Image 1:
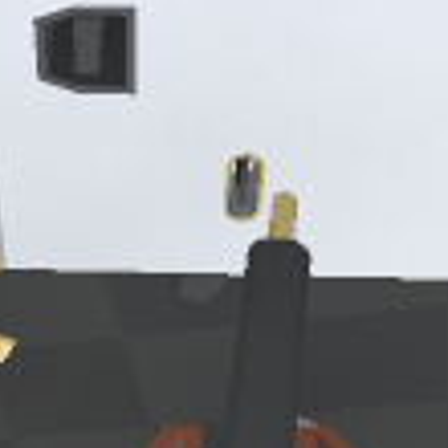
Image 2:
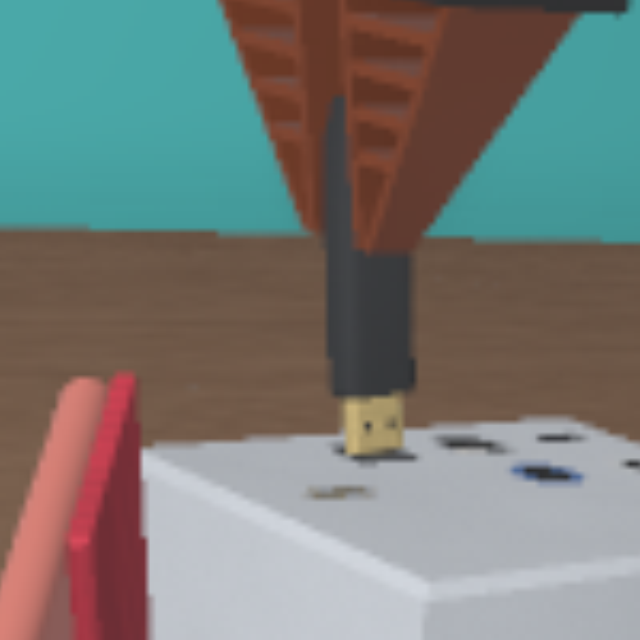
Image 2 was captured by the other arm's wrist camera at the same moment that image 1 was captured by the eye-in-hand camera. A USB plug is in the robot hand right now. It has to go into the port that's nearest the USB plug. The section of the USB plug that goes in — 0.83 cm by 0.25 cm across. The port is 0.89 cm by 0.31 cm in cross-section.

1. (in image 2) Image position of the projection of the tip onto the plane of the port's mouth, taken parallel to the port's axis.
[368, 499]
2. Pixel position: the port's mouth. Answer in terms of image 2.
[339, 492]
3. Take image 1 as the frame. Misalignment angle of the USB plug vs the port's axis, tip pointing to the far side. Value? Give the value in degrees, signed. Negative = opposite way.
-2
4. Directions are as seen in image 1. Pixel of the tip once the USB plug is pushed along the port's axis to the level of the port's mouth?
[279, 176]
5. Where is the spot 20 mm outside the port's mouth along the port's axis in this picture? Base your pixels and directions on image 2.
[356, 334]
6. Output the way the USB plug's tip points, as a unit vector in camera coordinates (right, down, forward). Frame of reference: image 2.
[0.01, 0.98, 0.19]
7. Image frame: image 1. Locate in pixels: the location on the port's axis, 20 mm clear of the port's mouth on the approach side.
[252, 337]
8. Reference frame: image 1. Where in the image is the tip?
[282, 218]
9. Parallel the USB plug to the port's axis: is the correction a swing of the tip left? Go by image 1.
yes
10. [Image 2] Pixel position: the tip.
[373, 450]
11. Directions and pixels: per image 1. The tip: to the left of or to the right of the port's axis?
right
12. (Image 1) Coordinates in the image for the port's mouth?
[244, 188]
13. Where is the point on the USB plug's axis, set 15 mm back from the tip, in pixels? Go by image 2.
[370, 328]
